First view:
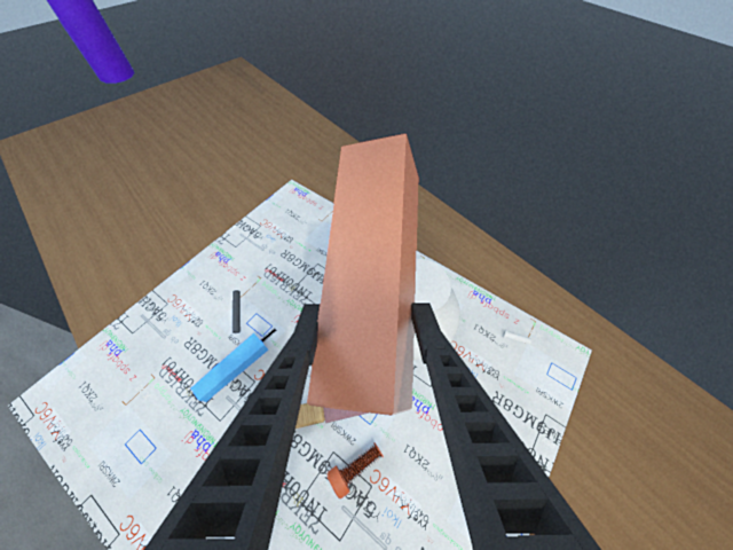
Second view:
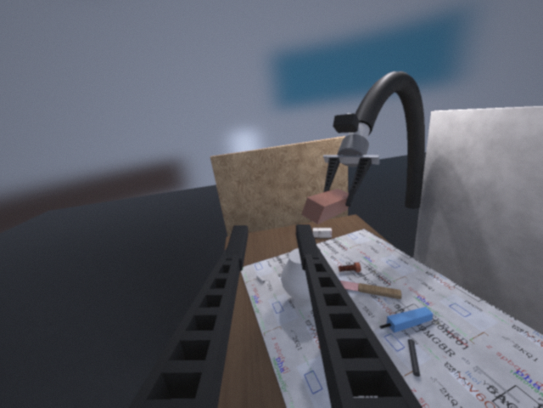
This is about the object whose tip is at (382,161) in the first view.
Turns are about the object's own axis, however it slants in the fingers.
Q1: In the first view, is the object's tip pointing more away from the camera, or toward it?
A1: away
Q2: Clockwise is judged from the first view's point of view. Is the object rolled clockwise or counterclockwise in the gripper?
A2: counterclockwise
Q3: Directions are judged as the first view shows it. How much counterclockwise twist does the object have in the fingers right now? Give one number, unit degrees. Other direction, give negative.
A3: +18.9
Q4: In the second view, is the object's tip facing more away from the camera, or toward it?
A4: toward
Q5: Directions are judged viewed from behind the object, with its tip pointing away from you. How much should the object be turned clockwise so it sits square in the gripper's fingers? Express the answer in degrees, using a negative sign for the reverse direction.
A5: +18.9
